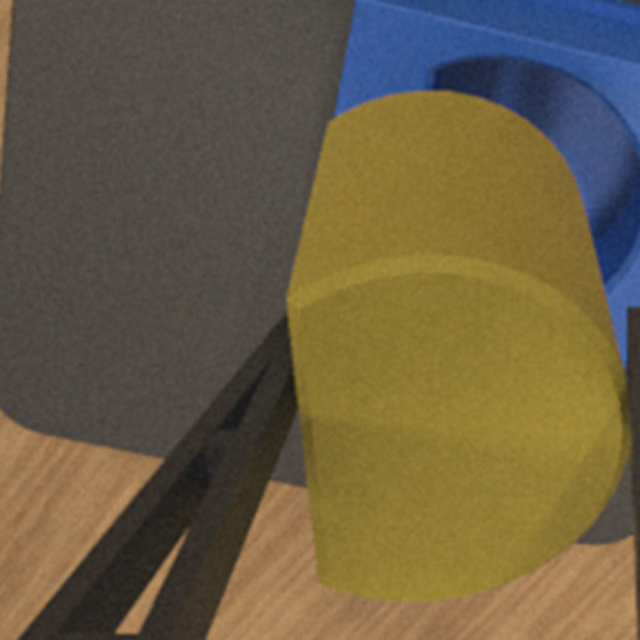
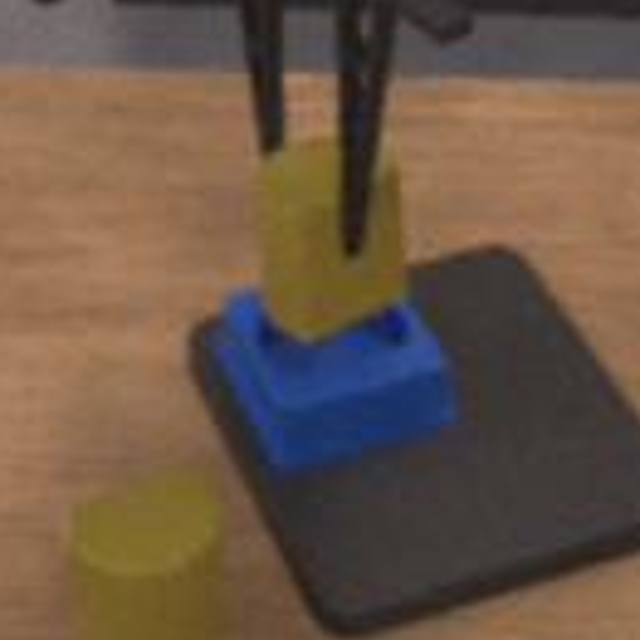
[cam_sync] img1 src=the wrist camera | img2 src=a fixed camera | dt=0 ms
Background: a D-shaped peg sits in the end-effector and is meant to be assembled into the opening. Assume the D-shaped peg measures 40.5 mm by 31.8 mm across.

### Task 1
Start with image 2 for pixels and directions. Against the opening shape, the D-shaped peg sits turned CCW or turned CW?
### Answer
CCW
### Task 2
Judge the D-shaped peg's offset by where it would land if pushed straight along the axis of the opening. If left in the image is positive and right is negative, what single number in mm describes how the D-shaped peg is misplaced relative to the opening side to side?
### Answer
-1.0 mm
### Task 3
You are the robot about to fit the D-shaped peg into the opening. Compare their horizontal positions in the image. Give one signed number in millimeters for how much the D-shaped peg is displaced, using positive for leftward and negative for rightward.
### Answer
-1.0 mm
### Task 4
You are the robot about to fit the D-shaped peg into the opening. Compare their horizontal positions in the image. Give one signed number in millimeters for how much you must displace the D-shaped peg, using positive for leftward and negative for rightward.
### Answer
+1.0 mm
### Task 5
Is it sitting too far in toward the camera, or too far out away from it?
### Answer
Too far in toward the camera
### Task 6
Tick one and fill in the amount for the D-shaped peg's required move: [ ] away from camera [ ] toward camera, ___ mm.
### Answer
Away from camera, 8.2 mm
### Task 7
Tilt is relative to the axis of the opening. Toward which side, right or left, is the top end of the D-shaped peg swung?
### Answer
left
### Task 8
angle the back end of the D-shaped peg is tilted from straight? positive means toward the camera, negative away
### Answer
-6°
